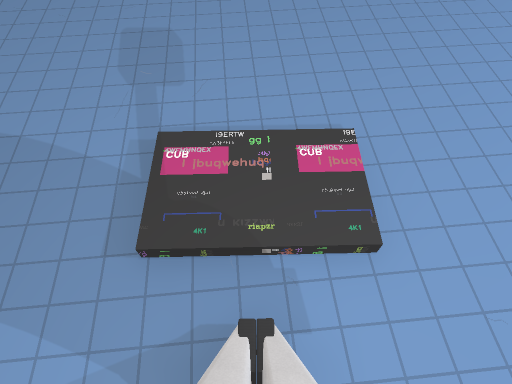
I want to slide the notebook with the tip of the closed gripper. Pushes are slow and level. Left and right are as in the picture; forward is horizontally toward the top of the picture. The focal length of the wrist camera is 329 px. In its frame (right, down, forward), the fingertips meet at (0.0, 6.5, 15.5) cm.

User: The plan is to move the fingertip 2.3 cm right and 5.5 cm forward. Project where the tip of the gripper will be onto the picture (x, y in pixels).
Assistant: (297, 225)

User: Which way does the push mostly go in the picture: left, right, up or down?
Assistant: up

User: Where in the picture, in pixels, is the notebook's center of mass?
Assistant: (257, 186)

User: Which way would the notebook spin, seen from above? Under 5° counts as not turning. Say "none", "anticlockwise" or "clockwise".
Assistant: anticlockwise
